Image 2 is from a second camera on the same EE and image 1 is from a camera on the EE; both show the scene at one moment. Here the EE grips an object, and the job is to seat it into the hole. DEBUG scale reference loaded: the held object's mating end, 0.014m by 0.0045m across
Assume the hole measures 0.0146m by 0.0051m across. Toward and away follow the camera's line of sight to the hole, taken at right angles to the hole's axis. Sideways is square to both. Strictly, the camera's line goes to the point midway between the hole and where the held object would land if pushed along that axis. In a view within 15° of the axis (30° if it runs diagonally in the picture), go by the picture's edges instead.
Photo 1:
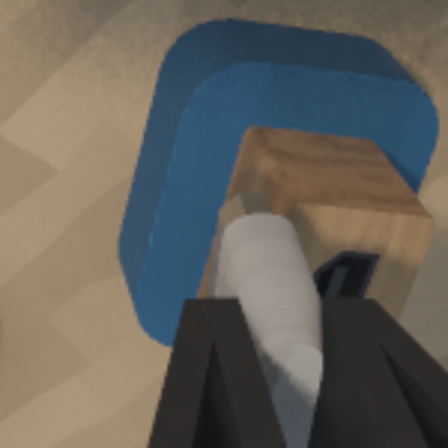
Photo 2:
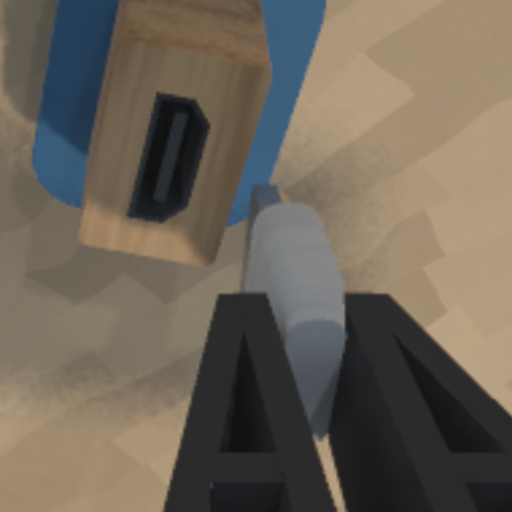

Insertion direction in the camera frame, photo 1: [-0.08, -0.57, 0.82]
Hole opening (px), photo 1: [328, 314]
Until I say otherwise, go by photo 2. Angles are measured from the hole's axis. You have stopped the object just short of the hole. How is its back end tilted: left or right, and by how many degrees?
Right, 5°
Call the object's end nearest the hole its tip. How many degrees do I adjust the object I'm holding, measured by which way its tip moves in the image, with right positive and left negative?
5°
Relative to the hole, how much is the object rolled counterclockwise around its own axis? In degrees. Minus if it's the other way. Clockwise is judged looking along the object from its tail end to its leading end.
+9
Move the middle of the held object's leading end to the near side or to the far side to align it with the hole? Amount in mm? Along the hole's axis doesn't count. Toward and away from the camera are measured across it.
Near side, 10.5 mm
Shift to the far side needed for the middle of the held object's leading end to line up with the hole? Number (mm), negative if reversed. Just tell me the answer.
-10.5
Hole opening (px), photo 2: [169, 162]
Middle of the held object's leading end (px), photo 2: [264, 237]
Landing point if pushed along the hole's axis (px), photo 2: [264, 234]
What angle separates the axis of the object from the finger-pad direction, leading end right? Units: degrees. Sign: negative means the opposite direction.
0
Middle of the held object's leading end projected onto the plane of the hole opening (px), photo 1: [233, 247]
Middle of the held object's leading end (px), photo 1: [235, 249]
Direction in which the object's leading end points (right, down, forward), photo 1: [0.00, -0.61, 0.80]
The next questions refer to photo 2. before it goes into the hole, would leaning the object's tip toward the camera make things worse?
no
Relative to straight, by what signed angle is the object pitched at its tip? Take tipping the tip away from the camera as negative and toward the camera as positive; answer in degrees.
-2°
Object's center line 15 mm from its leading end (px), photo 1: [258, 335]
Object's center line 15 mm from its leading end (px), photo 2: [286, 313]
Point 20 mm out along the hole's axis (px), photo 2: [169, 268]
